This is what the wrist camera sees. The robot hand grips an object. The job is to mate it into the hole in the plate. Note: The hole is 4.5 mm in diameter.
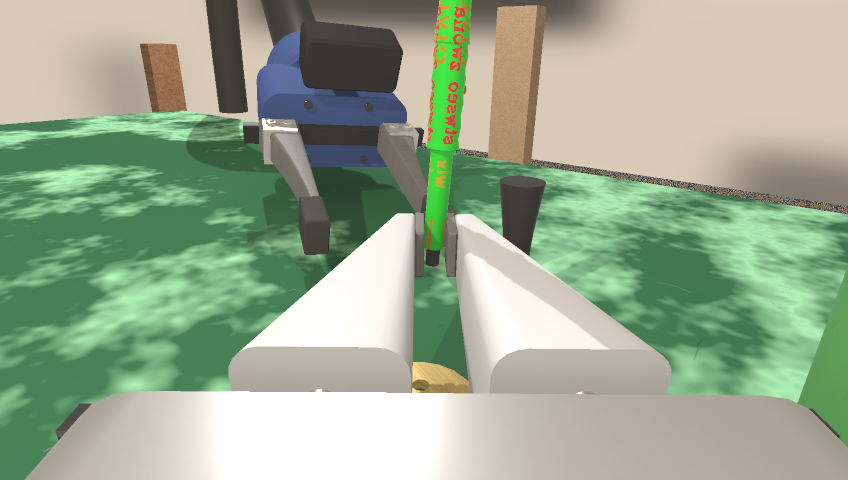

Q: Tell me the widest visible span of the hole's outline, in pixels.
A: 17 px
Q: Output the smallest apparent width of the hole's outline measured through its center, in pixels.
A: 11 px
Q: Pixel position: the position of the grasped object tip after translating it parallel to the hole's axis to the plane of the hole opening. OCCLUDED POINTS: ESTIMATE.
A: (430, 334)
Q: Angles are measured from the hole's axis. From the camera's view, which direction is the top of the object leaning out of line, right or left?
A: Right
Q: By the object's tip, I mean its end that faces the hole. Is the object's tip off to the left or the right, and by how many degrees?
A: The left, 3°
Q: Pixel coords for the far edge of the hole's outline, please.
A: (420, 379)
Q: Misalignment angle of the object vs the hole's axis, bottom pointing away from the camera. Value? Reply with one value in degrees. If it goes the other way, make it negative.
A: 0
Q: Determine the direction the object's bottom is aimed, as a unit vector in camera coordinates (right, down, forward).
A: [-0.08, 0.93, 0.36]
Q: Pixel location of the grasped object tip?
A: (431, 264)
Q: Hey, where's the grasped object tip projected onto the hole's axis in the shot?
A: (422, 304)
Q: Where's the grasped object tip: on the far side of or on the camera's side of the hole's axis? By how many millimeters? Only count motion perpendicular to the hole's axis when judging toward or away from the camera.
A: Far side, 24 mm
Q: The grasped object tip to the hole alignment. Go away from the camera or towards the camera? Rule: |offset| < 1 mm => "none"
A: Towards
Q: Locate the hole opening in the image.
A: (420, 385)
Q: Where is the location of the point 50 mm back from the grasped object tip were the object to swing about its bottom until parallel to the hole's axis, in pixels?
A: (436, 80)
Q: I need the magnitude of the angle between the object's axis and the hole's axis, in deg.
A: 3 degrees
